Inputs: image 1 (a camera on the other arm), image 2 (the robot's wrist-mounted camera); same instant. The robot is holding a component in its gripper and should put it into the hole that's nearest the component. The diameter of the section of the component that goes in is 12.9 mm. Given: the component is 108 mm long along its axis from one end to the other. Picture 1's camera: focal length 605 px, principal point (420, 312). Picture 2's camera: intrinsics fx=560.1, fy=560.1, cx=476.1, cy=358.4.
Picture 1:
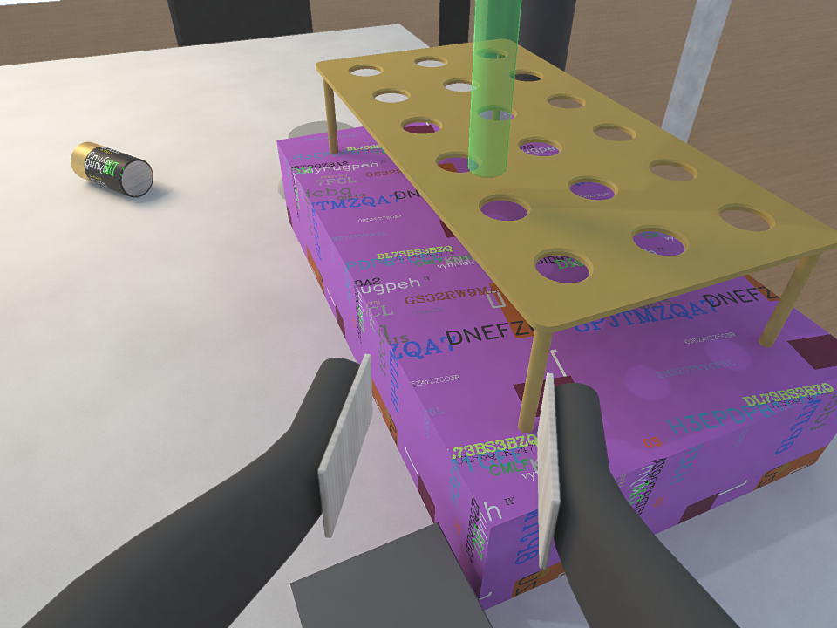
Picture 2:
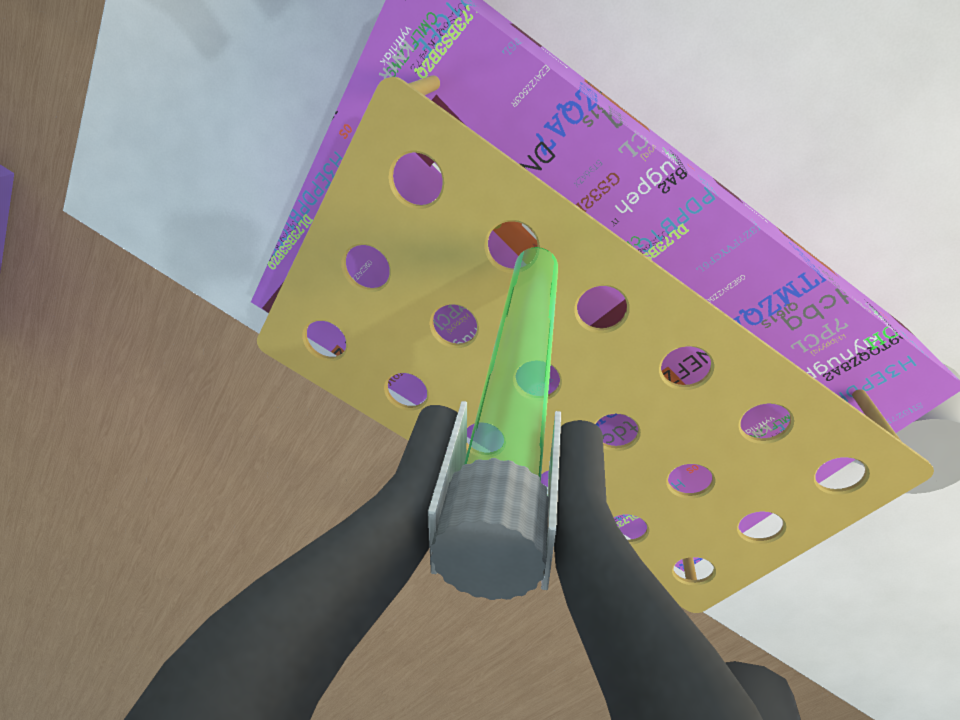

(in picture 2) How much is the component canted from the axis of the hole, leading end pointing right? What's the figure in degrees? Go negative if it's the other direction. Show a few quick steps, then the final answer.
Leading end at (536, 266)
50 mm back along its center line: (522, 349)
If it were straight, that would be at (517, 348)
The difference has a component of 5.0 px right
At about 4.44 px/mm, that's 5.0 / 4.44 = 1.1 mm
Its rear end leans asin(1.1 / 50) = 1° that way, so its leading end points left
Final answer: -1
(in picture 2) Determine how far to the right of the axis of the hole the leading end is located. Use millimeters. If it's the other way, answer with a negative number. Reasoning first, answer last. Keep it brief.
Leading end at (536, 266), hole at (511, 247)
Gap along the axis ≈ 10.3 mm
Pushed straight in, it lands at (539, 254)
Its miss has a component of 28.4 px right
Scale that way ≈ 3.16 px/mm
Offset = 28.4 / 3.16 = 9.0 mm
Final answer: 9.0
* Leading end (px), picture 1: (486, 170)
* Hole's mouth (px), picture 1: (504, 206)
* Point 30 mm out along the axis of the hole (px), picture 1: (514, 121)
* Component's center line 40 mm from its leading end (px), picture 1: (495, 44)
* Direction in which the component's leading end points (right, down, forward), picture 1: [0.01, 0.77, 0.64]
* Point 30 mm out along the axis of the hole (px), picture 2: (498, 285)
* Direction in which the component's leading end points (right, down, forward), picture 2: [0.15, -0.51, 0.84]
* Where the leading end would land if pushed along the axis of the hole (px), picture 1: (484, 197)
